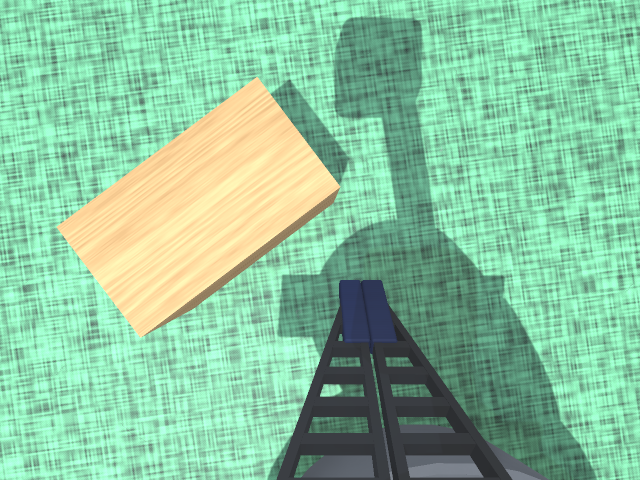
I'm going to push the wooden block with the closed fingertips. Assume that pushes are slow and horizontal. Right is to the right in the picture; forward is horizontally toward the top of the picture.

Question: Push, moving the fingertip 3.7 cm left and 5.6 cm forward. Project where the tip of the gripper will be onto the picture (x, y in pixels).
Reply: [265, 140]

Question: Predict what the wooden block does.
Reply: It slides, and turns counterclockwise by about 45° (seen from above).
